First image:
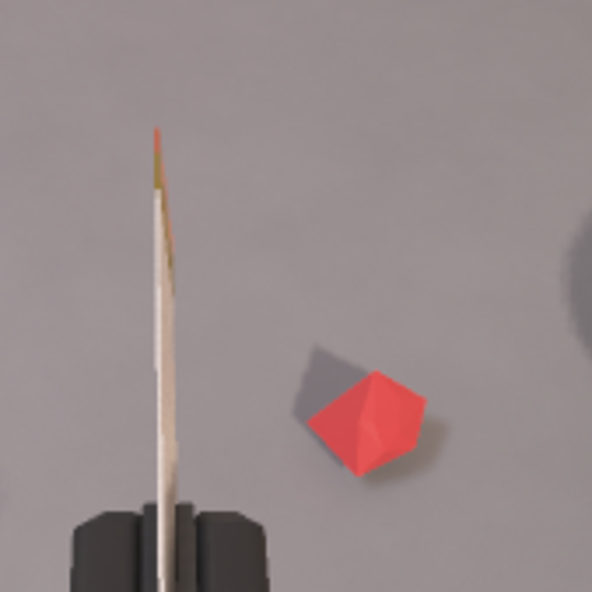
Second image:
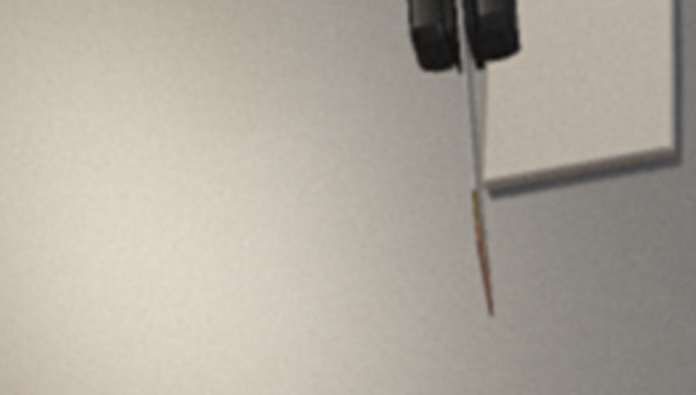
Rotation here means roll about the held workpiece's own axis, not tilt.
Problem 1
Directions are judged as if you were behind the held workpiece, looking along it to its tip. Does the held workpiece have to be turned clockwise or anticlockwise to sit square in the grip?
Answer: clockwise
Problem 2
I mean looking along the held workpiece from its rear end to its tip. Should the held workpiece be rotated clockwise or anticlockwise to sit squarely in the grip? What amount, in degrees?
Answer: clockwise, 5 deg
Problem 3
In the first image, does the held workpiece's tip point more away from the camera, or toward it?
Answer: away
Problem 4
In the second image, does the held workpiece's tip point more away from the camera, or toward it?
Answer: toward
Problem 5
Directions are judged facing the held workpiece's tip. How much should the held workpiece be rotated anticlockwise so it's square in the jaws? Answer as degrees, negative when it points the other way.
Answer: 5
